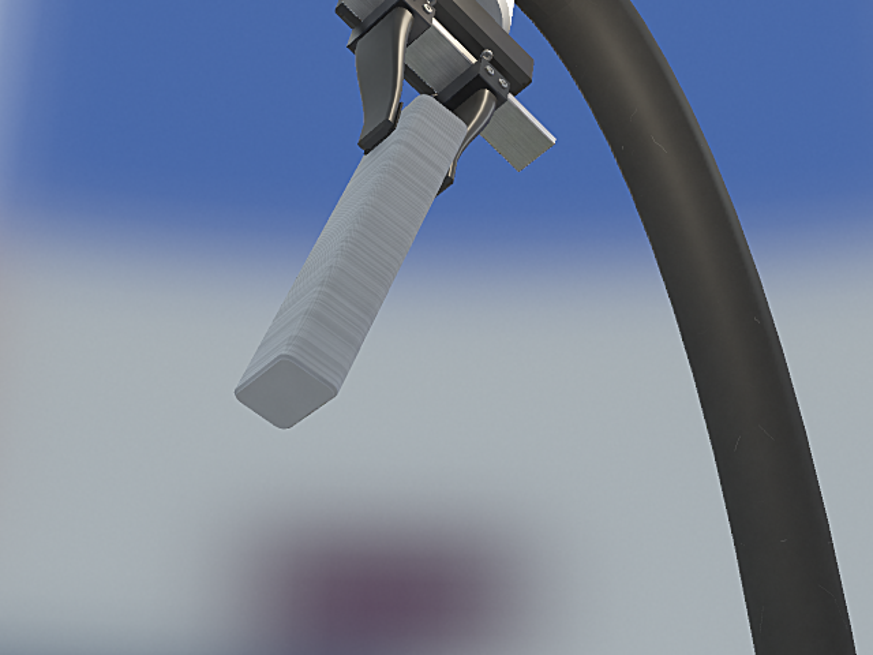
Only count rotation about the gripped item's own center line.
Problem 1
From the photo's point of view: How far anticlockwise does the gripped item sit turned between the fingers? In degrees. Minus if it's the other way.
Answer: 7
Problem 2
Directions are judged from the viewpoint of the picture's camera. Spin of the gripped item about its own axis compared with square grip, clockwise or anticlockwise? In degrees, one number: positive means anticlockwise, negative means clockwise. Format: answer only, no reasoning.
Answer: 7
